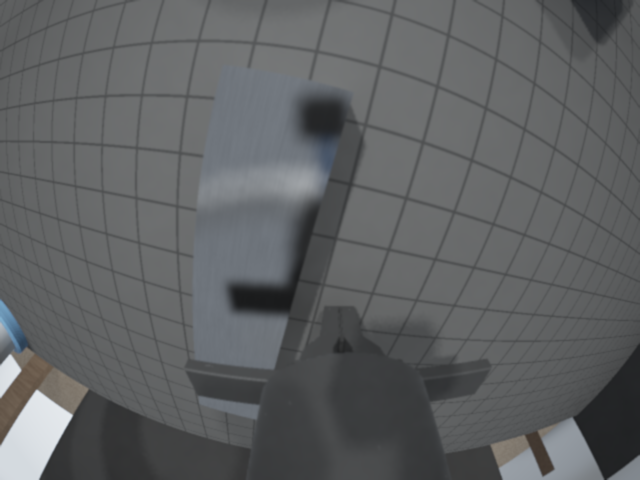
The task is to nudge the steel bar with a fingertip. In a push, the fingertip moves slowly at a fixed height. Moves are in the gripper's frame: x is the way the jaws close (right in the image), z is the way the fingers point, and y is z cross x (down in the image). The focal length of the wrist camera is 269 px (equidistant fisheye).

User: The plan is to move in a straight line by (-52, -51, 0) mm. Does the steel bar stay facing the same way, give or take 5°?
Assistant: No.

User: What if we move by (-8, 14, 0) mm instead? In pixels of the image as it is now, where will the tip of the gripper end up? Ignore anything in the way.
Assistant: (322, 337)

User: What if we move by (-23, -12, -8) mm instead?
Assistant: (290, 308)

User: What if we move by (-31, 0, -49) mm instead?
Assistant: (261, 396)
